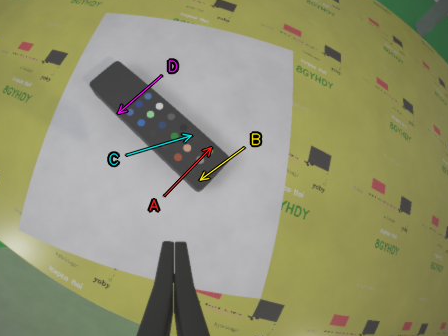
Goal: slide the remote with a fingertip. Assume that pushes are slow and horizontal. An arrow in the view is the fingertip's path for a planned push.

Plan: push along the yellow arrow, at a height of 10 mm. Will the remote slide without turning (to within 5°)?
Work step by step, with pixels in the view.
The push goes from (244, 147) to (200, 180).
In the view, it goes mostly left.
The center of mass is at (154, 120).
The push's line passes below the center of mass.
Pushing left, below the center of mass, turns it clockwise.
Answer: No.
